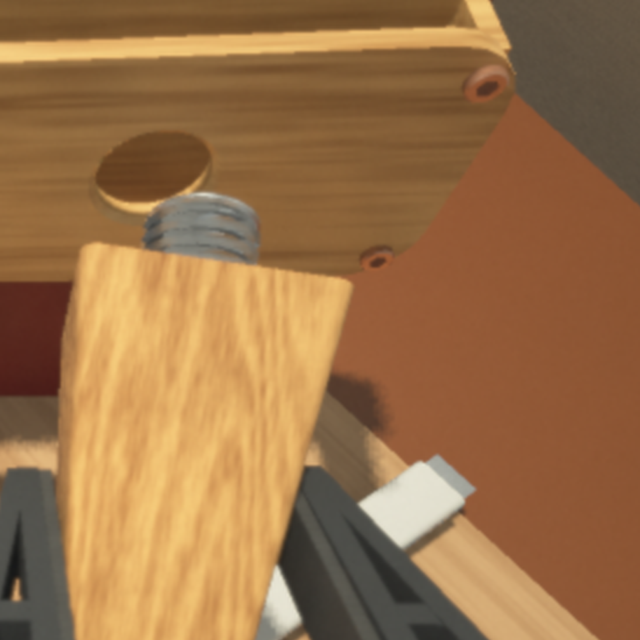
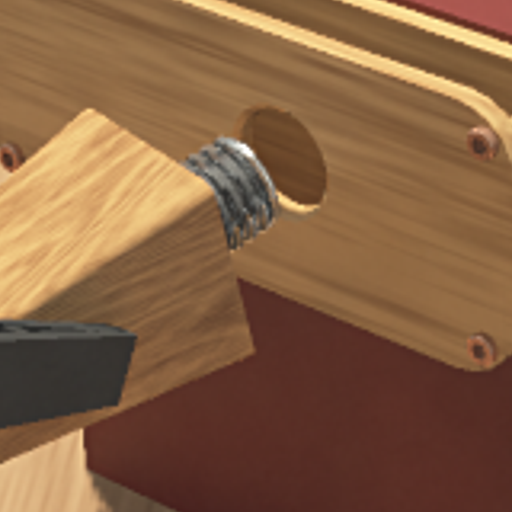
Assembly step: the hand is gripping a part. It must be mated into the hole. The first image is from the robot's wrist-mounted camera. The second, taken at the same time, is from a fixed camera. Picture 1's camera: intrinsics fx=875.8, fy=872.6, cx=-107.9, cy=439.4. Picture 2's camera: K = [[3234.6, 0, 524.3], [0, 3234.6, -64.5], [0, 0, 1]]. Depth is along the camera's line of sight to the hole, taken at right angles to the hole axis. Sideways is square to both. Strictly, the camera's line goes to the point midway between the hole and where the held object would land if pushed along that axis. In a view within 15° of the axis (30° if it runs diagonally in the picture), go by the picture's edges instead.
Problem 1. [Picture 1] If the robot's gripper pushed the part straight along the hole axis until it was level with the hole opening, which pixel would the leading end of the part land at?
[191, 160]
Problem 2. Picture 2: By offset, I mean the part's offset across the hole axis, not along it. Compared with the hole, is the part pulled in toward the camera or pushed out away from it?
Pulled in
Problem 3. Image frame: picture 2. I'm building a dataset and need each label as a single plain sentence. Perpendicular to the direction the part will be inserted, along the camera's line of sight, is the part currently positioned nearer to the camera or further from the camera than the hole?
It is positioned nearer to the camera.
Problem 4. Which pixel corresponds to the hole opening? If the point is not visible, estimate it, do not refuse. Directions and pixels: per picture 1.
[153, 181]
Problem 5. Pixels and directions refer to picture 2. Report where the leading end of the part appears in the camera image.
[248, 180]
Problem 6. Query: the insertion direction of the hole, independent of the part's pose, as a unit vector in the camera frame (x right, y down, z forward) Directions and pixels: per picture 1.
[0.04, -0.87, 0.48]
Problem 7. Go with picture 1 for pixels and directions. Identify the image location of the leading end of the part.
[202, 222]
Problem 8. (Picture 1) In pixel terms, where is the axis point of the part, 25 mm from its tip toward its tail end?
[178, 385]
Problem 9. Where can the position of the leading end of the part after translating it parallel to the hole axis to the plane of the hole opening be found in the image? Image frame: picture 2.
[302, 149]
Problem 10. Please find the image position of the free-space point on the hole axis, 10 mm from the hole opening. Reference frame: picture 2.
[235, 188]
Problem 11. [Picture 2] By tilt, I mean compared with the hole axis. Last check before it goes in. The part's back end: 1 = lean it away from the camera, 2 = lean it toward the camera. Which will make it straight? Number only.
2
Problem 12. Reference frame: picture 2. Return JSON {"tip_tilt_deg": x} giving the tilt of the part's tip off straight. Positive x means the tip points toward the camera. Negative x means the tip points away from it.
{"tip_tilt_deg": 17}
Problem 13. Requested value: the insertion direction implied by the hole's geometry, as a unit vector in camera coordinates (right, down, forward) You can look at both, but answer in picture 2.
[0.60, -0.33, 0.73]
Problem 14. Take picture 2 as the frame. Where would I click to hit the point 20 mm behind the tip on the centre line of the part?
[142, 248]
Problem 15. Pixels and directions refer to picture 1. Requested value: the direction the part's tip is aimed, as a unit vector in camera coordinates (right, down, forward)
[0.22, -0.94, 0.26]
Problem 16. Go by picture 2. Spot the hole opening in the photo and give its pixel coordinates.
[279, 163]
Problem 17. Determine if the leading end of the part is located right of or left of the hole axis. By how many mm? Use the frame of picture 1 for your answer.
6 mm right
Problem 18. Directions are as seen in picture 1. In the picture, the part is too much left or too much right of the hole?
Too much right
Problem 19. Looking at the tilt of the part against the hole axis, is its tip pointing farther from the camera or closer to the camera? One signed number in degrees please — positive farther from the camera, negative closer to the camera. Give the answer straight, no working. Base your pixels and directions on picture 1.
-8
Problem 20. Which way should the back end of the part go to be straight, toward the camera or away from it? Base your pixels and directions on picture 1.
Toward the camera, by 8°.
